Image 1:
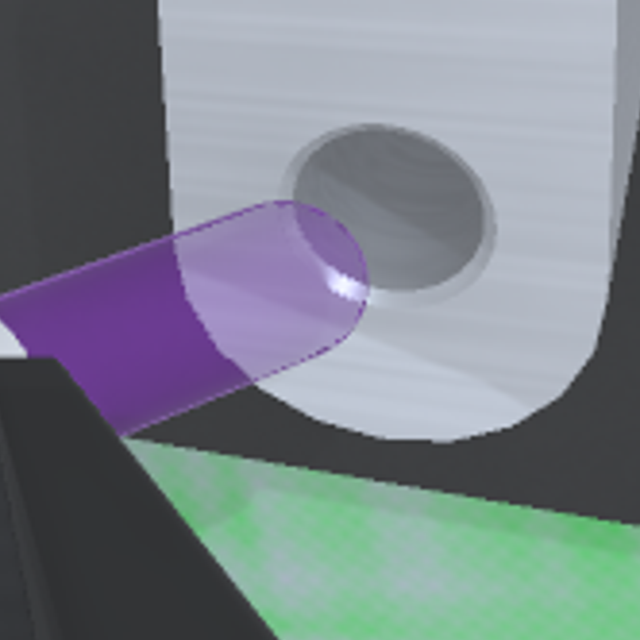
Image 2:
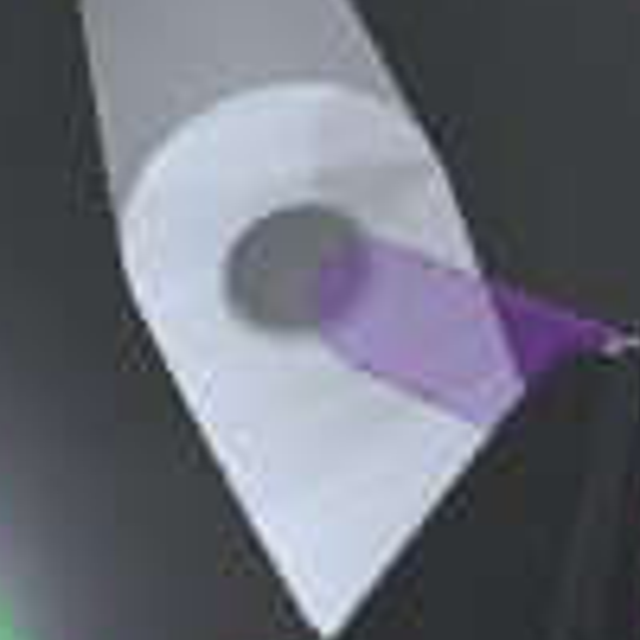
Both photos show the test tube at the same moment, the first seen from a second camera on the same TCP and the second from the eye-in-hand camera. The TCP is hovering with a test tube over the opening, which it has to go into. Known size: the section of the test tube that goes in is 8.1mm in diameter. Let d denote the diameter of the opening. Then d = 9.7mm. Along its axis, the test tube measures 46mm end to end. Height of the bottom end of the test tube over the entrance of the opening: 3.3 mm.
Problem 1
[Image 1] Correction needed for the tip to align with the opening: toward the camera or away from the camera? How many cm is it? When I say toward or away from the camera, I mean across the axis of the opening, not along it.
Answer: 0.12 cm toward
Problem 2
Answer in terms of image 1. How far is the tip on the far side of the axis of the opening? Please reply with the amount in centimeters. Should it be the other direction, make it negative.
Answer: 0.12
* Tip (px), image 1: x=341, y=258
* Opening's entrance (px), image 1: x=384, y=217
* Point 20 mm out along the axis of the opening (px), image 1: x=298, y=439
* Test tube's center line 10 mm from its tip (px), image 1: x=194, y=315
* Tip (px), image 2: x=330, y=285
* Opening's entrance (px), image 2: x=301, y=275
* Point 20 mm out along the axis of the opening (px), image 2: x=374, y=462
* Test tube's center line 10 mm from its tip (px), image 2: x=446, y=336
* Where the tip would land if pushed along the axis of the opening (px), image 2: x=319, y=258
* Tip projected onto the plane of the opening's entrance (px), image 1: x=354, y=227
